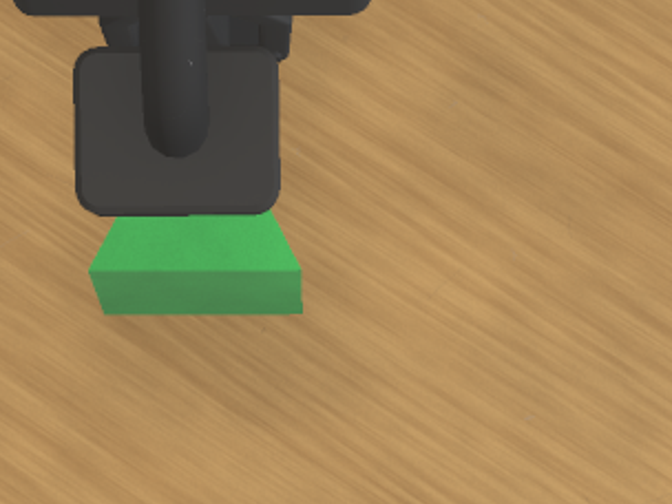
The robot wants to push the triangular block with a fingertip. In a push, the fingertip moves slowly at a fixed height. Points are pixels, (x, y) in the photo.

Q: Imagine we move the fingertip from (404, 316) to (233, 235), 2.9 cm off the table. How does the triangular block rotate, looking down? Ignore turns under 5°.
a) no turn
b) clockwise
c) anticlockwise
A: b
